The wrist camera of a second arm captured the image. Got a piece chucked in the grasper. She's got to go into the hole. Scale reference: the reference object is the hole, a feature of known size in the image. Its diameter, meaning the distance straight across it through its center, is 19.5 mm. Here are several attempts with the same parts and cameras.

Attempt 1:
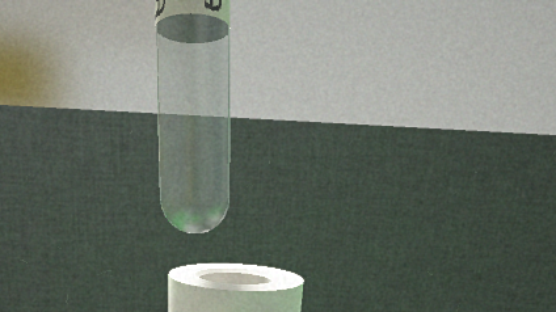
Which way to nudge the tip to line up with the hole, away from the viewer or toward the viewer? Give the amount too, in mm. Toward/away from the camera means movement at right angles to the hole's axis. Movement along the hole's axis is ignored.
Away, 6 mm
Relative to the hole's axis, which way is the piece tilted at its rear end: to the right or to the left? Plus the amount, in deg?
Left, 3°
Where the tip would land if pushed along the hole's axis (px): (193, 278)

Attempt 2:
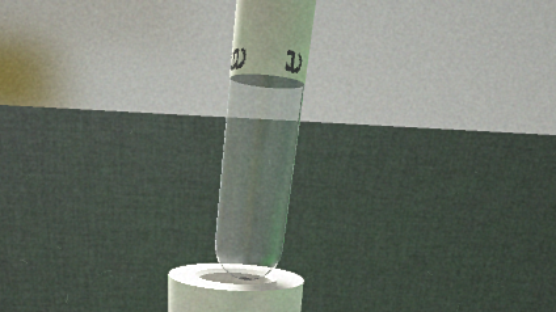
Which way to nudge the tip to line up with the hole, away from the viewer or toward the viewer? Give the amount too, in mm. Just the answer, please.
Away, 5 mm
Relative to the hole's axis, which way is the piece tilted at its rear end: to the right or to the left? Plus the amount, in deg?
Right, 3°
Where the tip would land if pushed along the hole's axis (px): (245, 279)

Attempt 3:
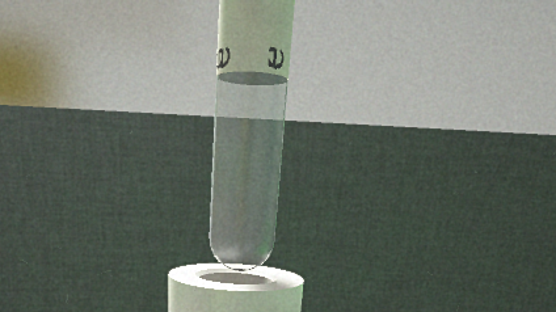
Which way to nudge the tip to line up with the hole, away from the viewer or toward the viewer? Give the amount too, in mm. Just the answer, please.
0 mm
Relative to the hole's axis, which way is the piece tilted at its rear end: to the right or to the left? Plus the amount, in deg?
0°
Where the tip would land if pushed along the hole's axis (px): (239, 275)

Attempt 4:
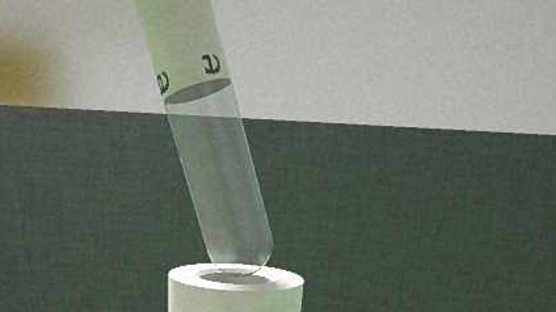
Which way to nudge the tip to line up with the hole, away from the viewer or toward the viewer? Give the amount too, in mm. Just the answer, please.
Away, 1 mm
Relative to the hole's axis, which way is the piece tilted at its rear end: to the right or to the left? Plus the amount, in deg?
Left, 19°
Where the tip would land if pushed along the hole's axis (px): (247, 277)

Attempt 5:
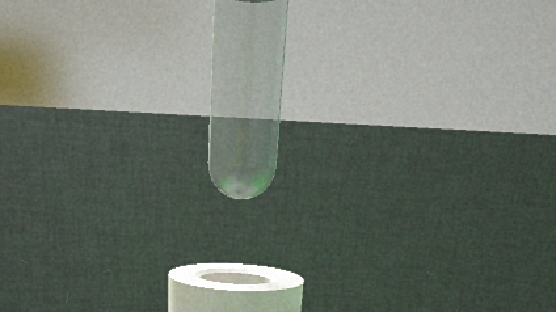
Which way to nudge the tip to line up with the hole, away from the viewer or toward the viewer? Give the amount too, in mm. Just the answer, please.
0 mm
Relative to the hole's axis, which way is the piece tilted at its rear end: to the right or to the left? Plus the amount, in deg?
0°
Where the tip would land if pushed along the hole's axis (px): (236, 275)

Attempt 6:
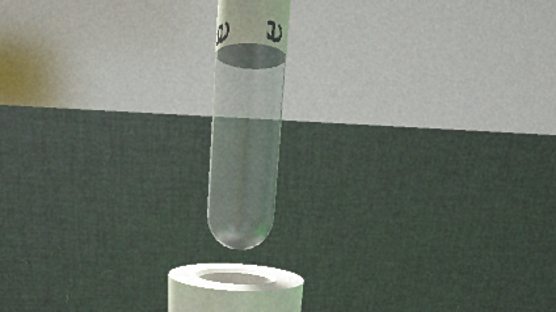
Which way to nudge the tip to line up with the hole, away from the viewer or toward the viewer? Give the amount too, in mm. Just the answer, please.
Away, 2 mm
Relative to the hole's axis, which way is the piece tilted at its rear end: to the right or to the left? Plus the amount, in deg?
0°
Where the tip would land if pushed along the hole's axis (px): (236, 277)

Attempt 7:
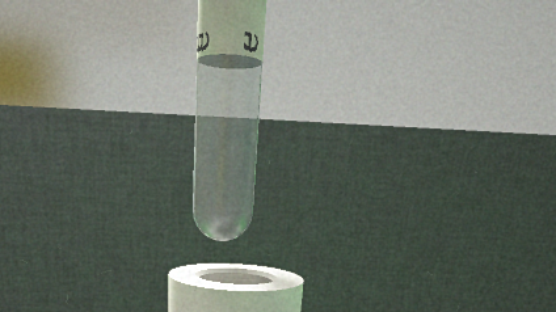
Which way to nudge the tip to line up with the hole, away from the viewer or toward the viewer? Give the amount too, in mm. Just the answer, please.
Toward, 13 mm
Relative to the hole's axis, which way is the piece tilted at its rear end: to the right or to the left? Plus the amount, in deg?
0°
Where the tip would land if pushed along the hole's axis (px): (220, 266)

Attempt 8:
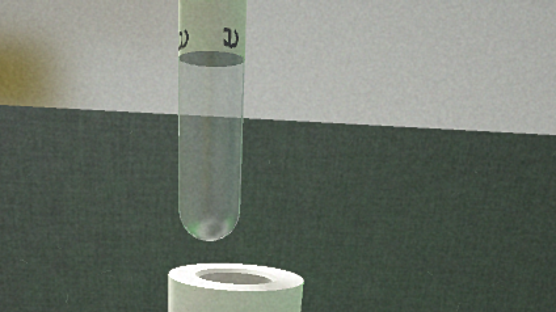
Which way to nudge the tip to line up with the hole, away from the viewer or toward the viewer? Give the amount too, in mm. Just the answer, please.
Toward, 11 mm
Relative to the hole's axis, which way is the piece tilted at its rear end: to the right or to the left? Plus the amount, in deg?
Left, 1°
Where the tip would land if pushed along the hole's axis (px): (208, 266)
